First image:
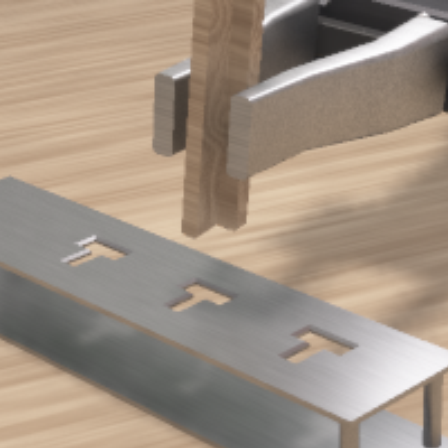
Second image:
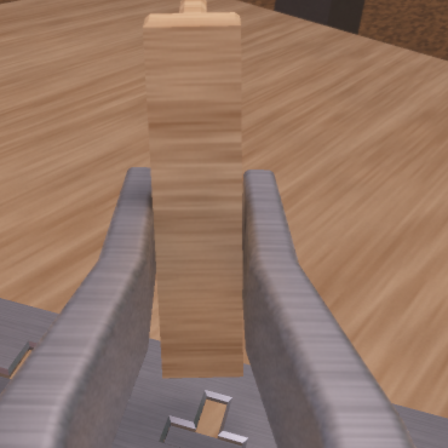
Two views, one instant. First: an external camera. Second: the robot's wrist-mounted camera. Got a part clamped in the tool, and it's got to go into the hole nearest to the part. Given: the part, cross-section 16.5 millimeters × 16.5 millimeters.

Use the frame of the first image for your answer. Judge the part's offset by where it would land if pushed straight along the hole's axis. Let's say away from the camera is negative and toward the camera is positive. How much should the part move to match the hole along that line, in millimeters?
-0.7 mm
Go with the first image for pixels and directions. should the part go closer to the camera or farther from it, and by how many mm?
farther from the camera, 0.7 mm
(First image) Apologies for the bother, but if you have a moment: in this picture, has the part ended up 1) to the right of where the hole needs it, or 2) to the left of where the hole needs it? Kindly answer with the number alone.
1
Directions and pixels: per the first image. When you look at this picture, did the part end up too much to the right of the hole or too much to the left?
right
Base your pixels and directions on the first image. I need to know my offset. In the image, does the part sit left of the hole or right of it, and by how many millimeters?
Right of it, 4.4 mm
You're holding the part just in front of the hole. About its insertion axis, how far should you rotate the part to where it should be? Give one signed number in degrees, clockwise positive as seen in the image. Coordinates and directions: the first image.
+14°
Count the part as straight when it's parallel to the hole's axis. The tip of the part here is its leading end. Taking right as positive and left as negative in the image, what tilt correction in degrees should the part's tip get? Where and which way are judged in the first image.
7°
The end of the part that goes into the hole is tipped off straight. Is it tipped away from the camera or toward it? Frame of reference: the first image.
away
